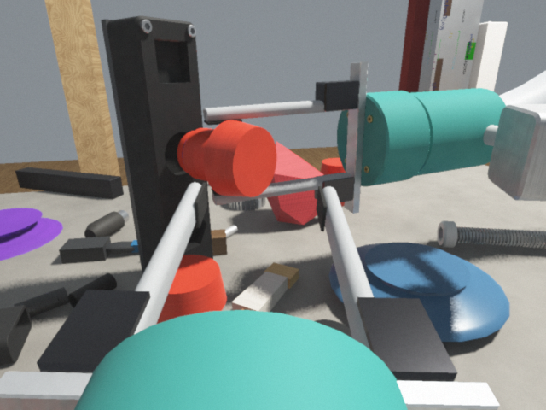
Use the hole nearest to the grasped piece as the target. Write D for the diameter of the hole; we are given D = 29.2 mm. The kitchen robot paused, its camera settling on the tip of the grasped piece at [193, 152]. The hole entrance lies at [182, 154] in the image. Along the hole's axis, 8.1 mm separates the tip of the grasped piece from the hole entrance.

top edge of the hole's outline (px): [186, 132]
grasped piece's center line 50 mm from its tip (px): [252, 162]
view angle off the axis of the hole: 41 deg
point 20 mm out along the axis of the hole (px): [203, 157]
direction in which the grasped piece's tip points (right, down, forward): [-0.81, -0.19, 0.56]
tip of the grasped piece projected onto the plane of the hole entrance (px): [185, 151]
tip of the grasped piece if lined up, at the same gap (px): [190, 155]
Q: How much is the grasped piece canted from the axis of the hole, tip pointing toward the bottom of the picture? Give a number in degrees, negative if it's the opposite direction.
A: 1
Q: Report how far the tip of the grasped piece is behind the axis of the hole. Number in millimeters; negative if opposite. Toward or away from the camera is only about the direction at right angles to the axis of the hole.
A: 2.0
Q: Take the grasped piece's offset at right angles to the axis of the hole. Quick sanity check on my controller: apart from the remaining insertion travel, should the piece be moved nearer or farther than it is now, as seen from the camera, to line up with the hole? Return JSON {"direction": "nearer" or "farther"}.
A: {"direction": "nearer"}
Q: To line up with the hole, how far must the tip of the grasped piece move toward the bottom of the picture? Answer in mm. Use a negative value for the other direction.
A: 2.3
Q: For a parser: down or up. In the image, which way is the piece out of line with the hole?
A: up
